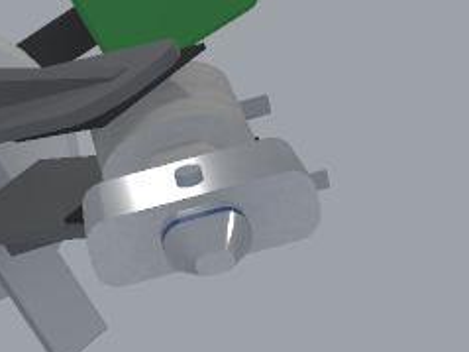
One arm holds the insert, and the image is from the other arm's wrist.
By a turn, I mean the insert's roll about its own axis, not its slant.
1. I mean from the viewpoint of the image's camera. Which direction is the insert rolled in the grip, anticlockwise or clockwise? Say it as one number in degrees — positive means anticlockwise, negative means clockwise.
-16
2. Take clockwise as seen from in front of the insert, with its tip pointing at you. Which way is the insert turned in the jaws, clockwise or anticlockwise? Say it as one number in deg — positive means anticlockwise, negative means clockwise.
-16
